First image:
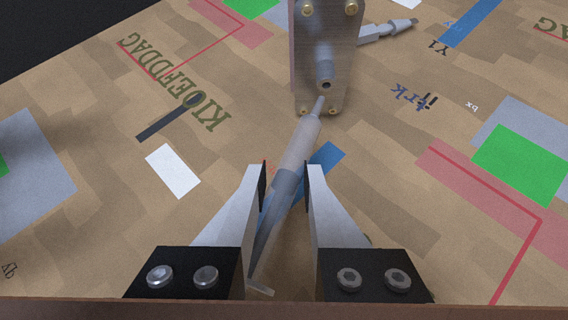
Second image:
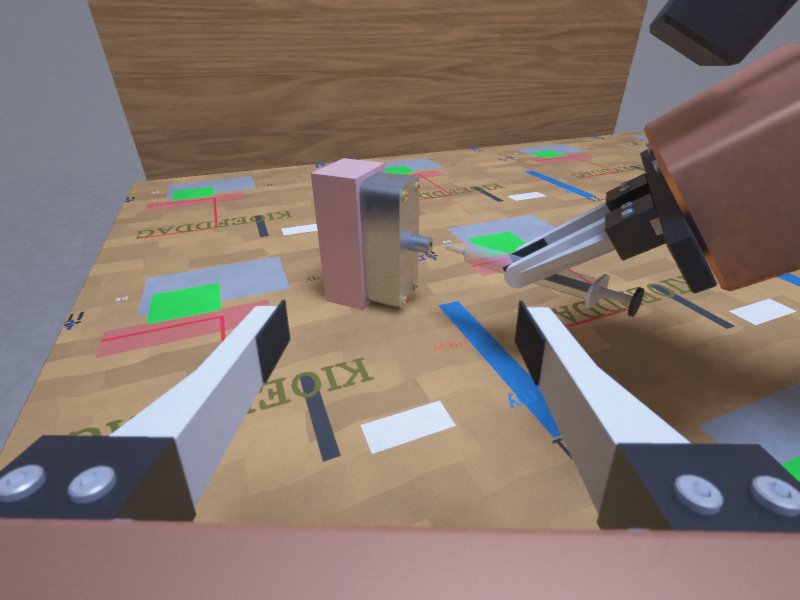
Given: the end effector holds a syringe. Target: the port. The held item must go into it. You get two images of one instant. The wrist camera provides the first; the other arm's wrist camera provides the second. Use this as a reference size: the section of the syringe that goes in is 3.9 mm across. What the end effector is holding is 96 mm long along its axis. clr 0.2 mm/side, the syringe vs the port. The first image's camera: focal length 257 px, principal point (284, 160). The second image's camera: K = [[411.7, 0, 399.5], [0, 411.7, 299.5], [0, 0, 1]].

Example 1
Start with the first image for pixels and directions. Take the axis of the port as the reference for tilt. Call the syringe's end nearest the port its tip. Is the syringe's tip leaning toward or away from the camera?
It's leaning away from the camera.

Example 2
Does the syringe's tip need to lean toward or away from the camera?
It needs to lean toward the camera.
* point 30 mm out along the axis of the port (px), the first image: (330, 138)
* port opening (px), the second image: (430, 245)
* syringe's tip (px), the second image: (446, 246)
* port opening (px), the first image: (326, 85)
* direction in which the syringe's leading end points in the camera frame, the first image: [0.37, -0.79, 0.48]
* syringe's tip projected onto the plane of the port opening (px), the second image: (428, 243)

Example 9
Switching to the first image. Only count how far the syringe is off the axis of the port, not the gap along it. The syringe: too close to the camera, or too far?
Too close
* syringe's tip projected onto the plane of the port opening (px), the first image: (320, 81)
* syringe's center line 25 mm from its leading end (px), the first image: (303, 140)
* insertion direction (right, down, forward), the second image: [-0.92, -0.21, 0.34]

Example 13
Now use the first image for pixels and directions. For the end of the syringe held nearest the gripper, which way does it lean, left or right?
left

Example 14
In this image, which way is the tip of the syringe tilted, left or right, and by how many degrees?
Right, 20 degrees
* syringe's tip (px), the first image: (321, 98)
